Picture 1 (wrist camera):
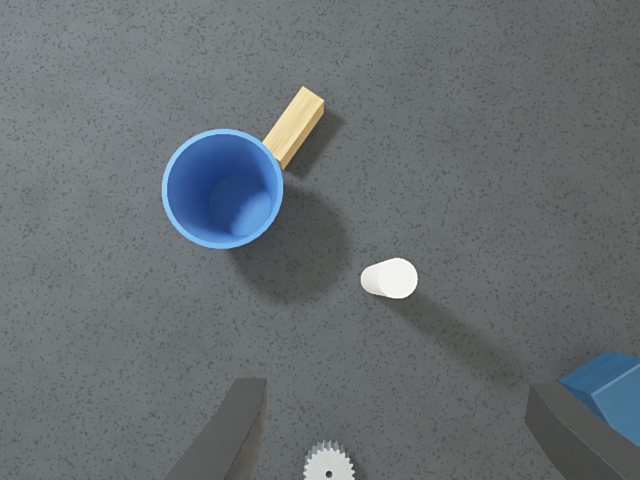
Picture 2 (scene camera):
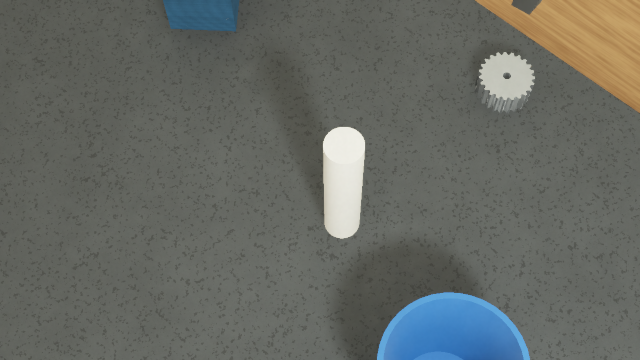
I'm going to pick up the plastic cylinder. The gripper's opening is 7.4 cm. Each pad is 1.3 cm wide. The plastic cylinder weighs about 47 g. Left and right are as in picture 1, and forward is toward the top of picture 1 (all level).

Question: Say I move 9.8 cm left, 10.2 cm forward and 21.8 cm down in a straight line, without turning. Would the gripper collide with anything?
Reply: Yes
